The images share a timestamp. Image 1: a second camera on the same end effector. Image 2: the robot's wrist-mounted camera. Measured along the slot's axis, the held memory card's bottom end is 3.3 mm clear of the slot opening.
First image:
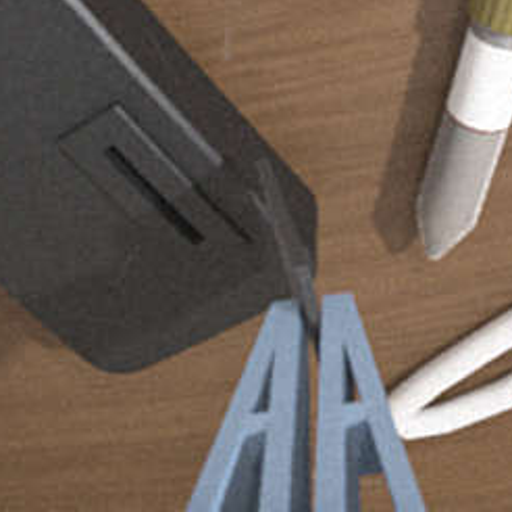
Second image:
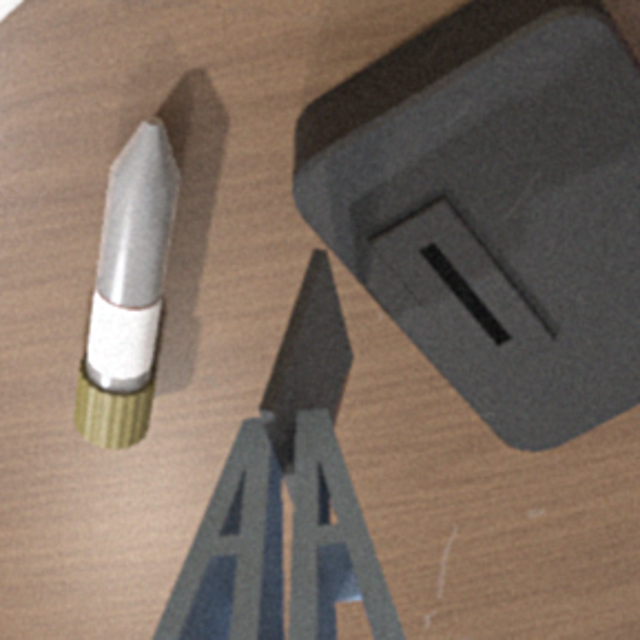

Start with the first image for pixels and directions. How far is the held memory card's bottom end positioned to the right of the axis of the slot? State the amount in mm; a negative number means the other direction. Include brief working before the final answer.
Leading end at (277, 218), slot at (154, 197)
Gap along the axis ≈ 3.3 mm
Pushed straight in, it lands at (277, 206)
Its miss has a component of 123.7 px right
Scale that way ≈ 5.88 px/mm
Offset = 123.7 / 5.88 = 21.0 mm
Answer: +21.0

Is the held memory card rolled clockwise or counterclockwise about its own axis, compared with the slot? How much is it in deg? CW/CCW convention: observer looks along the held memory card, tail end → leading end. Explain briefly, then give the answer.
Across its leading end, its midline runs from (271, 219) to (283, 216)
Matched to the slot, that would run from (272, 221) to (281, 214)
So it's rolled about 25° clockwise
Answer: clockwise, 25 deg

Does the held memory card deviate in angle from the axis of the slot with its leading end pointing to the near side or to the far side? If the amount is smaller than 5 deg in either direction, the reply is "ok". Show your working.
Leading end at (277, 218)
30 mm back along its center line: (316, 324)
If it were straight, that would be at (269, 347)
The difference has a component of 24.0 px to the near side
At about 4.72 px/mm, that's 24.0 / 4.72 = 5.1 mm
Its tail end leans asin(5.1 / 30) = 10° that way, so its leading end points to the far side
Answer: far side

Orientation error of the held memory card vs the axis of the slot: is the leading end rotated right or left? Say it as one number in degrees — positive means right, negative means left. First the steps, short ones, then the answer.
Leading end at (277, 218)
30 mm back along its center line: (316, 324)
If it were straight, that would be at (269, 347)
The difference has a component of 42.4 px right
At about 6.93 px/mm, that's 42.4 / 6.93 = 6.1 mm
Its tail end leans asin(6.1 / 30) = 12° that way, so its leading end points left
Answer: -12
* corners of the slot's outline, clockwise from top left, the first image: (100, 151), (113, 144), (206, 239), (193, 246)
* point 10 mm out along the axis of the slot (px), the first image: (145, 234)
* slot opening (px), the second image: (467, 296)
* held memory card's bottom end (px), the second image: (334, 304)
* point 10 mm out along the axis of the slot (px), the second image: (475, 336)
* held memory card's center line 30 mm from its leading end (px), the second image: (288, 455)
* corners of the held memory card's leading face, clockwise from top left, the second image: (313, 247), (327, 248), (354, 356), (341, 356)
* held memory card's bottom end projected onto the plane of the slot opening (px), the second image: (334, 291)

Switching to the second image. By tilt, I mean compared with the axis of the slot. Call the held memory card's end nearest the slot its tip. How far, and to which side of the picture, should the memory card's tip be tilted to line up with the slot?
14° to the left

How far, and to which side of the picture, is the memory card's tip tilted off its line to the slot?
14° to the right
